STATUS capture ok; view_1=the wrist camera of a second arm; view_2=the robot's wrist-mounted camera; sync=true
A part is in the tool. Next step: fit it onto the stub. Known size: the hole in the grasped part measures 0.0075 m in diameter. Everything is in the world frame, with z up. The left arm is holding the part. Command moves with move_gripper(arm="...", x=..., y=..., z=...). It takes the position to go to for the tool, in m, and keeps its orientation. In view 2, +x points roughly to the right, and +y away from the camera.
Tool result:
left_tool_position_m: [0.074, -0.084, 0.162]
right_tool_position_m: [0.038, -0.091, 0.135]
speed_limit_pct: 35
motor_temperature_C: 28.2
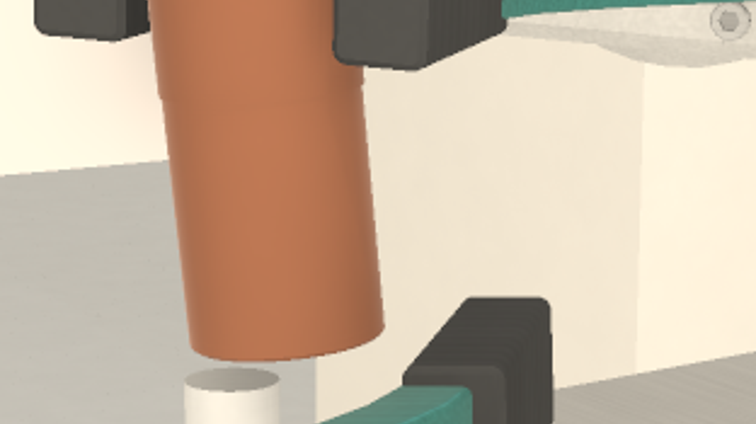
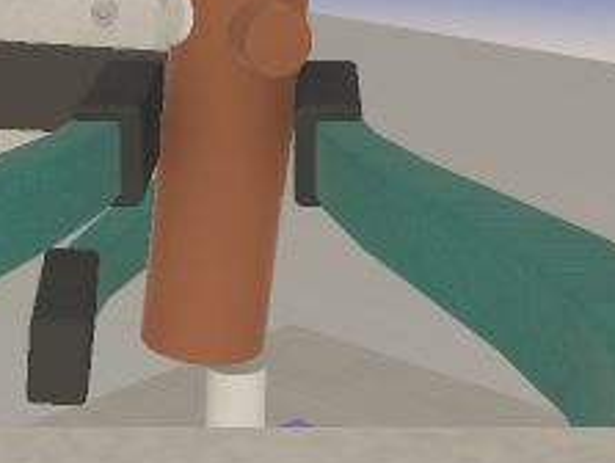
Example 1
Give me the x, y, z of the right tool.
[0.038, -0.091, 0.135]
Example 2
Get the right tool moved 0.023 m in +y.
move_gripper(arm="right", x=0.038, y=-0.068, z=0.135)
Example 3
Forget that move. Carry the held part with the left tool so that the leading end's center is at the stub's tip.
move_gripper(arm="left", x=0.078, y=-0.083, z=0.159)
